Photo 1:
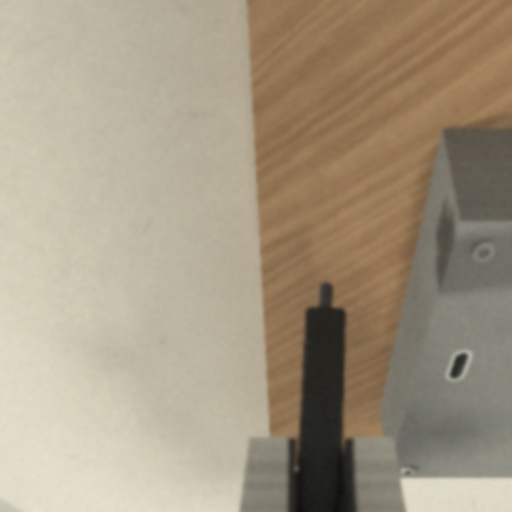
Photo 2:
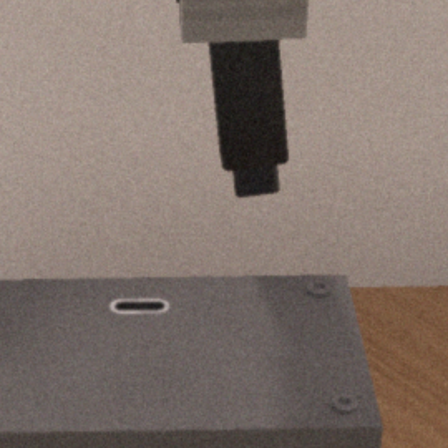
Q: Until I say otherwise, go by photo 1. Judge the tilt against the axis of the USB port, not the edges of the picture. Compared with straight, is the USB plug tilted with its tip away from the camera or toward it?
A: It's tilted with its tip toward the camera.
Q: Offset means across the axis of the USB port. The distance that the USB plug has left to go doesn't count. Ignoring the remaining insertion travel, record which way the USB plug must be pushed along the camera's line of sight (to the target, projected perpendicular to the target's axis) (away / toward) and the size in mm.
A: Away, 30.1 mm
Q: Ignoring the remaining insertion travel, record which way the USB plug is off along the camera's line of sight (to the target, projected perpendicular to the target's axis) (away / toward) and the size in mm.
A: Toward, 30.1 mm
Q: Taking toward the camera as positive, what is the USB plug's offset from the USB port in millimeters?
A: 30.1 mm
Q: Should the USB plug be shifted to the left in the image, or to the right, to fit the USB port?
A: It should be shifted to the right.
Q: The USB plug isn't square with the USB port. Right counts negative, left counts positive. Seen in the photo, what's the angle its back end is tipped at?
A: 5°
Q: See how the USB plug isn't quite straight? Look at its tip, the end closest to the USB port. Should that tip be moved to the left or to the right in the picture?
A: Left
